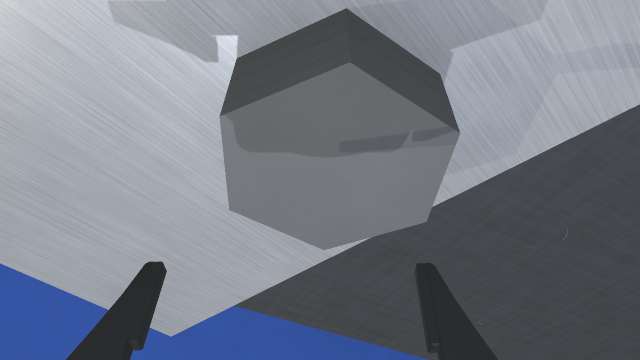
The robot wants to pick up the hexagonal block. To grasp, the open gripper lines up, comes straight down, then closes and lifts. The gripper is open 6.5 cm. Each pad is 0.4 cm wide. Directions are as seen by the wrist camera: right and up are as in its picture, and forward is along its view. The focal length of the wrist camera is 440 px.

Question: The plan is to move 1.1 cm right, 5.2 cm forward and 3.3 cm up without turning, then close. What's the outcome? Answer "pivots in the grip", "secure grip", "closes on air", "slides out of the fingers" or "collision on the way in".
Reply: collision on the way in
